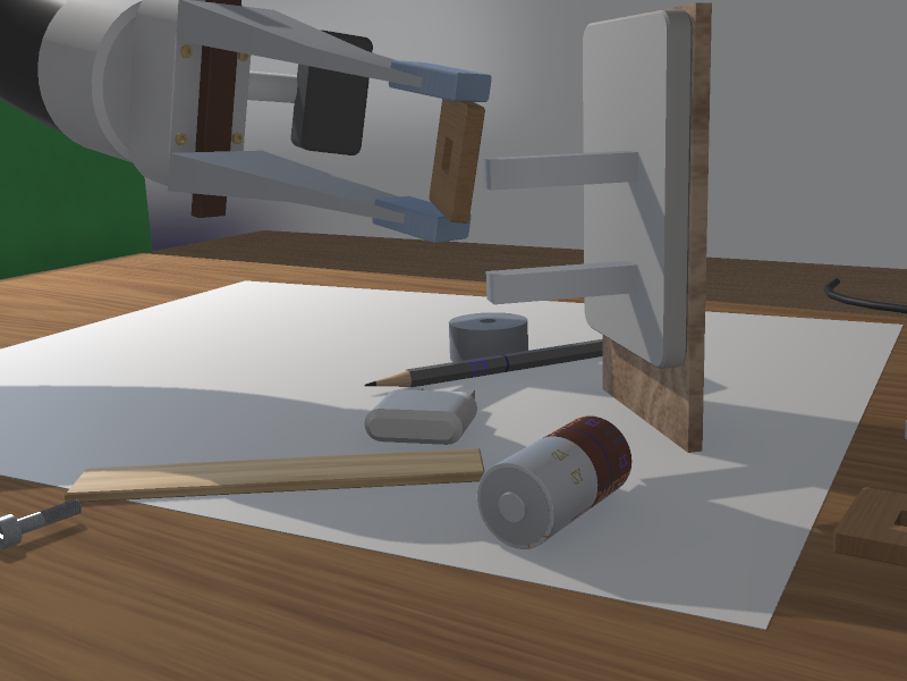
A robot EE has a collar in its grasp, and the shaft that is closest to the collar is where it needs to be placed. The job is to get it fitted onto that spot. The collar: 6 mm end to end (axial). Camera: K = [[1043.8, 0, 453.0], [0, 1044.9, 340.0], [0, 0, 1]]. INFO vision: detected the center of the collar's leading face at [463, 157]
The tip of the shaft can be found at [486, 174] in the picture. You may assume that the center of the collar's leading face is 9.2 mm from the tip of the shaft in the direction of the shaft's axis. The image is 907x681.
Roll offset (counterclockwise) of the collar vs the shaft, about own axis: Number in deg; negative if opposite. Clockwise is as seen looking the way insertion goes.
-6
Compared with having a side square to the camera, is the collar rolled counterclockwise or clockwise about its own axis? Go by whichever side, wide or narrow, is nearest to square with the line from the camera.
Clockwise
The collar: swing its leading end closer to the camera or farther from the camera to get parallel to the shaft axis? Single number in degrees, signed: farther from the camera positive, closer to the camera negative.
-1
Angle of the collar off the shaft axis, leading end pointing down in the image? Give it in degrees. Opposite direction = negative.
9
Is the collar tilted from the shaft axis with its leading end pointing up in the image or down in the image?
Down
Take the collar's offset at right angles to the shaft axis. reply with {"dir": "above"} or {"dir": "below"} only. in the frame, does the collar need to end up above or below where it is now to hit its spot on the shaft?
{"dir": "below"}
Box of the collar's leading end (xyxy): [444, 94, 486, 224]
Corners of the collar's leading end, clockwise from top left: [459, 94], [486, 107], [468, 224], [444, 201]
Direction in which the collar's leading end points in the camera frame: [0.97, 0.06, 0.25]
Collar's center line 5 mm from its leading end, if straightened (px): [449, 158]
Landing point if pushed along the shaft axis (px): [489, 156]
